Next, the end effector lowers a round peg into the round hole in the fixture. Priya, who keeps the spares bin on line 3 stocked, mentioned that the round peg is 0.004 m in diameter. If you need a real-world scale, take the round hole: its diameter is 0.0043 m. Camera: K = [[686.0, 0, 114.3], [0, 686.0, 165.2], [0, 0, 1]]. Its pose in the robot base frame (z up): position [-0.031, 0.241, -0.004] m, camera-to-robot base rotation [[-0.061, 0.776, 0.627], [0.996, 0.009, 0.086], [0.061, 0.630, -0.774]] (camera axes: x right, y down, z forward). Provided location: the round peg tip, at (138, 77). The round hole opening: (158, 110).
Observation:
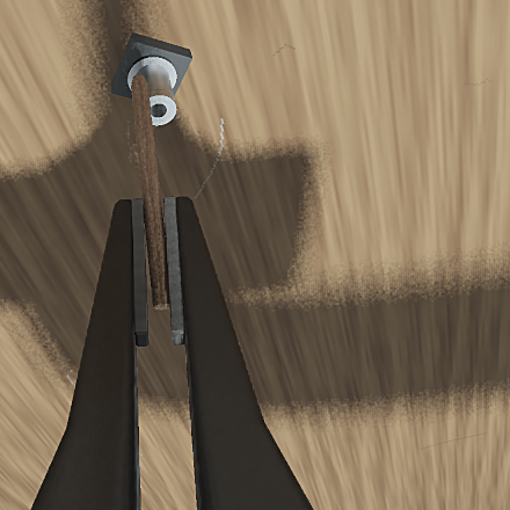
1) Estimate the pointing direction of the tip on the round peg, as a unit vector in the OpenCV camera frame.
[-0.07, -0.87, 0.48]
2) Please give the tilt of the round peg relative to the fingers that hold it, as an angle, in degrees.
13°
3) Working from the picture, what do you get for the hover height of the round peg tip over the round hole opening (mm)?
2.0 mm
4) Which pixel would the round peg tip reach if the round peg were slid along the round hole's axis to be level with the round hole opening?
(137, 73)
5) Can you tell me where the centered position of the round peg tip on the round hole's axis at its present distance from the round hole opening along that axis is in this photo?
(159, 115)
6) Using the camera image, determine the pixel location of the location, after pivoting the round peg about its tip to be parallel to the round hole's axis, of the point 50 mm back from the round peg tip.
(163, 224)
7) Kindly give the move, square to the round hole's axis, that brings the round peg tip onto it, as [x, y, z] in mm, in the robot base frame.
[10.7, 6.0, 0.0]
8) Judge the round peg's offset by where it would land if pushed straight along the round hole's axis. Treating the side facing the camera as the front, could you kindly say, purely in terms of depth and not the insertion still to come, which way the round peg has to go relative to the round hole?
Toward the back
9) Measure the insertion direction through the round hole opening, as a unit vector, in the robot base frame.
[0.00, 0.00, -1.00]
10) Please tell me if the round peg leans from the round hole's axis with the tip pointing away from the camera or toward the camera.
Toward
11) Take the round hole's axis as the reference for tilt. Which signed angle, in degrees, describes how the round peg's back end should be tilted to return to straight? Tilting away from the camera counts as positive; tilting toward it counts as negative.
-22°
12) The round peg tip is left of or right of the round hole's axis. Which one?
Left
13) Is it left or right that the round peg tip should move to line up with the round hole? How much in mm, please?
Right, 3.3 mm
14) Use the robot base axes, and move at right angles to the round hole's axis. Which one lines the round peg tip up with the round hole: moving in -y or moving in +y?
+y
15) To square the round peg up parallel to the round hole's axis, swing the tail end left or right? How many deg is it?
Right, 3°
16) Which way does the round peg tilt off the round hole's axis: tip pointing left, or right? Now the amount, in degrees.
Right, 3°
